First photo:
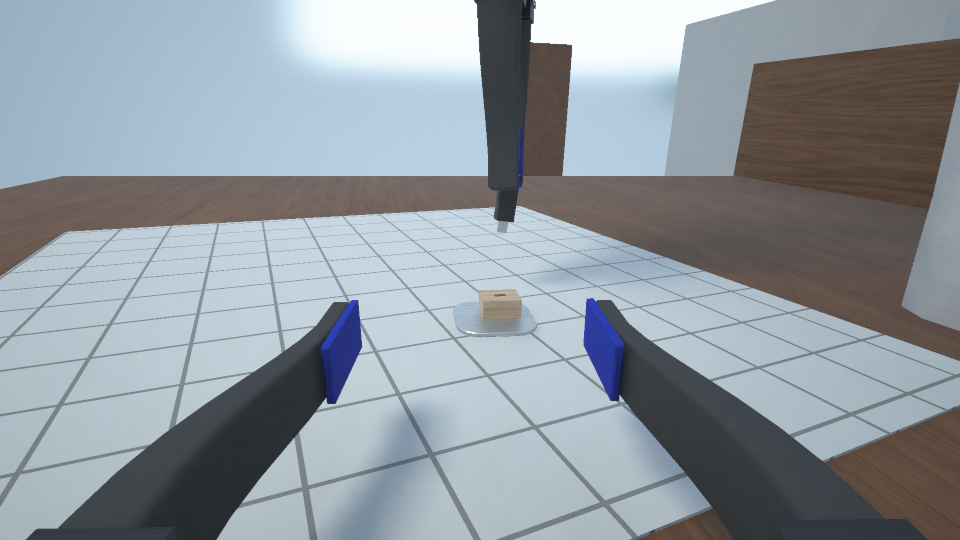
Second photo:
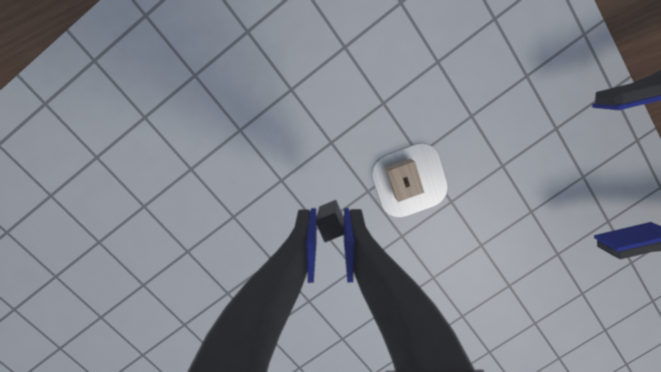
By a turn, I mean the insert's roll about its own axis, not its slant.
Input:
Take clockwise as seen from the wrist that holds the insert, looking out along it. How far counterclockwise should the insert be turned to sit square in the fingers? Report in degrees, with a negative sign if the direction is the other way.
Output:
-23

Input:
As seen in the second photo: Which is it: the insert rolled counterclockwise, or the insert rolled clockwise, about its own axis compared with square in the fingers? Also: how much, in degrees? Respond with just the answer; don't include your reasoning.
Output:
23° counterclockwise

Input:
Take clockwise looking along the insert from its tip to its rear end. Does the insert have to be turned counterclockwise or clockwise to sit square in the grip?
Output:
Counterclockwise
